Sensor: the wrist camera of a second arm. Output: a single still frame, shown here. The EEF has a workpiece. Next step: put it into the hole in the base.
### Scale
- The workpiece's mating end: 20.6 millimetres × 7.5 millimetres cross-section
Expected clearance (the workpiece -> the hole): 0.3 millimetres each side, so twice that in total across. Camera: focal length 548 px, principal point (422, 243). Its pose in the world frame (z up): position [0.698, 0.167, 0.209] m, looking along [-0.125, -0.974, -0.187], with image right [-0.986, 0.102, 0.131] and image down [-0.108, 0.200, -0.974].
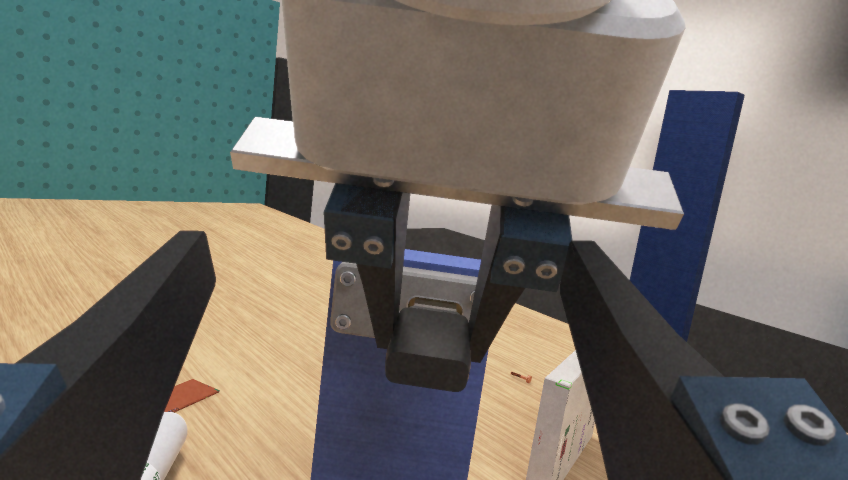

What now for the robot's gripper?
It's lined up and straight, so guide it straight in.
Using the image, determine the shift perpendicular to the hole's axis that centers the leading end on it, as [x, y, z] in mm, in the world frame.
[-0.1, 0.0, 0.0]
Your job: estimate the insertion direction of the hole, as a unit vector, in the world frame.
[-0.16, -0.99, 0.00]
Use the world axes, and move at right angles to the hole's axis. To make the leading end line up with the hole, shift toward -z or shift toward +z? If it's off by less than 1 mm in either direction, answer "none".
none
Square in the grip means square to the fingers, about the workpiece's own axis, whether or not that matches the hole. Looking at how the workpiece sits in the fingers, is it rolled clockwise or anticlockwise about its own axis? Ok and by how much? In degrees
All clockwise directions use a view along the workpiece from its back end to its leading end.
0.0 degrees
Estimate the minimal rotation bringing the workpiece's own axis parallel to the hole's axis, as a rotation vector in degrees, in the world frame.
[0, 0, 0]
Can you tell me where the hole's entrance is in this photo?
(435, 309)
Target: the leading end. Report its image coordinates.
(433, 318)
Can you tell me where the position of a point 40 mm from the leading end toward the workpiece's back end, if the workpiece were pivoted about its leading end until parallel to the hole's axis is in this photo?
(428, 360)
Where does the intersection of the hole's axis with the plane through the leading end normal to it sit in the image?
(434, 318)
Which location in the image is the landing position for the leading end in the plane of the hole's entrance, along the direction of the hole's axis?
(434, 309)
